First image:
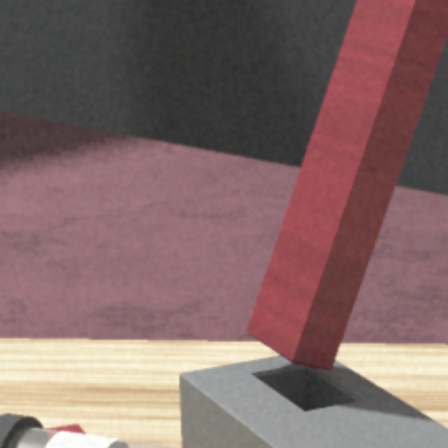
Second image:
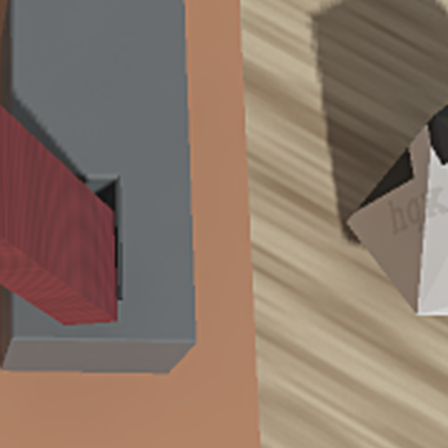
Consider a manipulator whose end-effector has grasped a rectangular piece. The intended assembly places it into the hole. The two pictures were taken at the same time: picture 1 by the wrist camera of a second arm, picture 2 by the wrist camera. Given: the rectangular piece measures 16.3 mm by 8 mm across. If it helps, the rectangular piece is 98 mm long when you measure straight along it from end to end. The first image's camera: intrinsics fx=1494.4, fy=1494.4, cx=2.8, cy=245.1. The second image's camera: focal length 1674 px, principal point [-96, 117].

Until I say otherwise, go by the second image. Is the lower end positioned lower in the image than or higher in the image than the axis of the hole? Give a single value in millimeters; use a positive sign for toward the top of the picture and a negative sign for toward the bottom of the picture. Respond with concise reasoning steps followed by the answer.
Lower end at [90, 269], hole at [85, 235]
Gap along the axis ≈ 4.1 mm
Pushed straight in, it lands at [87, 275]
Its miss has a component of 39.6 px toward the bottom of the picture
Scale that way ≈ 6.54 px/mm
Offset = 39.6 / 6.54 = 6.1 mm
Final answer: -6.1
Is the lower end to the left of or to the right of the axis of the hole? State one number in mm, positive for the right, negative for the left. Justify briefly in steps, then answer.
Lower end at [90, 269], hole at [85, 235]
Gap along the axis ≈ 4.1 mm
Pushed straight in, it lands at [87, 275]
Its miss has a component of 0.9 px to the right
Scale that way ≈ 6.69 px/mm
Offset = 0.9 / 6.69 = 0.1 mm
Final answer: 0.1
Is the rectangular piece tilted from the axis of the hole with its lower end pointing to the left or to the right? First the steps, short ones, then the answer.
Lower end at [90, 269]
30 mm back along its center line: [28, 220]
If it were straight, that would be at [114, 218]
The difference has a component of 84.3 px to the left
At about 7.68 px/mm, that's 84.3 / 7.68 = 11.0 mm
Its rear end leans asin(11.0 / 30) = 22° that way, so its lower end points to the right
Final answer: right
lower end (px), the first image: [287, 352]
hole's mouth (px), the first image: [305, 386]
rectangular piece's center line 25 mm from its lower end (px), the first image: [334, 214]
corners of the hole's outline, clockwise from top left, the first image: [255, 373], [305, 364], [359, 399], [306, 409]
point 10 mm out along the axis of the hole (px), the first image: [305, 330]
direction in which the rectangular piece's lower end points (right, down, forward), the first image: [-0.29, 0.94, 0.16]
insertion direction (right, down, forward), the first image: [0.07, 0.96, 0.27]
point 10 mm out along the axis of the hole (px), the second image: [92, 219]
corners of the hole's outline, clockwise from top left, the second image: [51, 176], [116, 178], [119, 295], [53, 294]
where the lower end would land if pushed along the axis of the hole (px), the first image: [287, 374]
